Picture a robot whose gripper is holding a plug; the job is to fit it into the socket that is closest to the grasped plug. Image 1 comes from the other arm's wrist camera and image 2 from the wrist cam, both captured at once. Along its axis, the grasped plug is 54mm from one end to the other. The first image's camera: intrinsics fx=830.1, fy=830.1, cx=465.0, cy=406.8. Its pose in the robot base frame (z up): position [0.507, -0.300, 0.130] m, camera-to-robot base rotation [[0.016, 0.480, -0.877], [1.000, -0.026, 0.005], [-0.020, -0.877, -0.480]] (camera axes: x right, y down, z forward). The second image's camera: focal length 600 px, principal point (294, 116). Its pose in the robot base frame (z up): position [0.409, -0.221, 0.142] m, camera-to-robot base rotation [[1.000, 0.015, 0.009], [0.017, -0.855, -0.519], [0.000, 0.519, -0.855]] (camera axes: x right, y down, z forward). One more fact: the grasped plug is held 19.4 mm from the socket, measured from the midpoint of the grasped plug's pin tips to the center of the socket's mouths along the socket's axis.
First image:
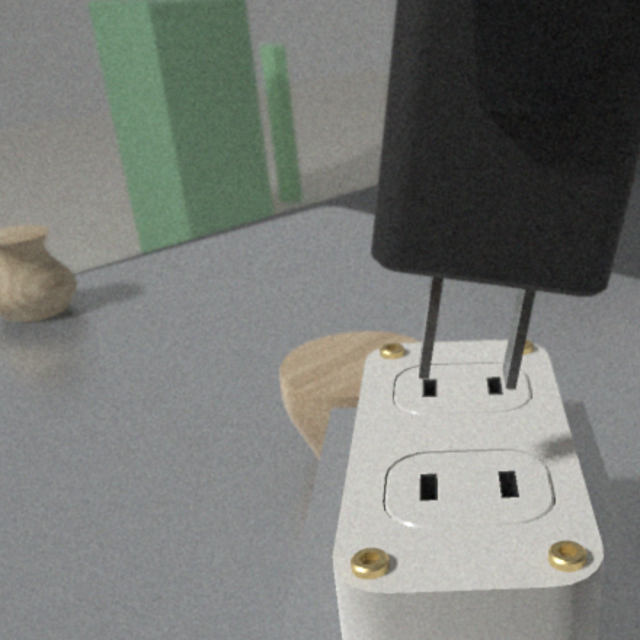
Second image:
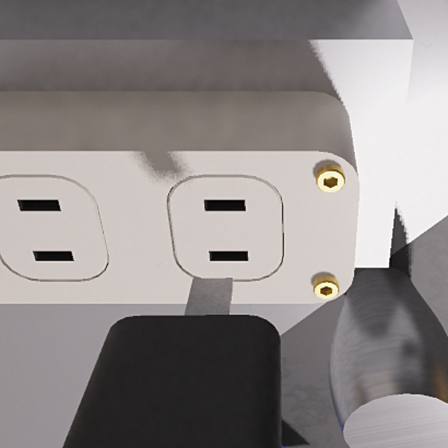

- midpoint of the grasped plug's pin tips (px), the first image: (466, 376)
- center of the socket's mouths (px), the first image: (468, 485)
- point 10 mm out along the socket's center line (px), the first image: (467, 431)
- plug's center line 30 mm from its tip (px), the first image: (501, 173)
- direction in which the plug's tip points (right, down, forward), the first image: [-0.15, 0.86, 0.48]
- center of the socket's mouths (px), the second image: (226, 231)
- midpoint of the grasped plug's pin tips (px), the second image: (215, 312)
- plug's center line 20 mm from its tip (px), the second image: (198, 414)
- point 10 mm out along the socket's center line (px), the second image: (221, 270)
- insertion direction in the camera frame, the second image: [0.00, -0.52, 0.86]
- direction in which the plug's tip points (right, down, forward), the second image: [-0.01, -0.36, 0.93]
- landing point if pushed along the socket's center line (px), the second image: (226, 231)
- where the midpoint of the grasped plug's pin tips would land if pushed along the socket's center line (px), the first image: (468, 485)
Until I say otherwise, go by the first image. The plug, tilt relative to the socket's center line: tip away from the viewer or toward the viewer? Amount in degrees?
0°
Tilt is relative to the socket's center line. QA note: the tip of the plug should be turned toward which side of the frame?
Right
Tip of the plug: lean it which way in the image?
Right
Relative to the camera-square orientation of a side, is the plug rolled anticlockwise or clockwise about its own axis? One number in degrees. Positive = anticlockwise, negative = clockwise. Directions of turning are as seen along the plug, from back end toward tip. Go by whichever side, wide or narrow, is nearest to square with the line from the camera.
+6
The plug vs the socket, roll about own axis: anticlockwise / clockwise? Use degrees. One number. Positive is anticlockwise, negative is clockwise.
0
